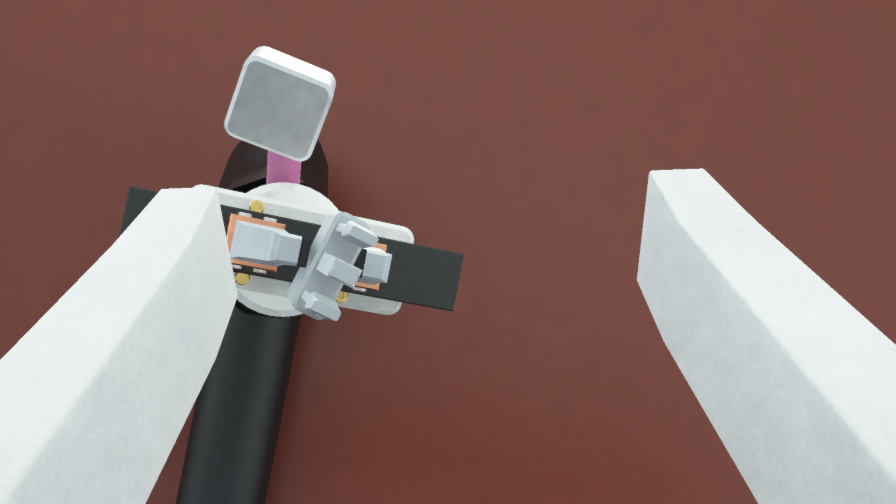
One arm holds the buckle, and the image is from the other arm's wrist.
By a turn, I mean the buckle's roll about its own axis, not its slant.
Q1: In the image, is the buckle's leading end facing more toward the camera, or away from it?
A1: Toward
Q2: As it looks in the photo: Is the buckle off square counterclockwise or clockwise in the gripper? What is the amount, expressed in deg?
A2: 16° clockwise
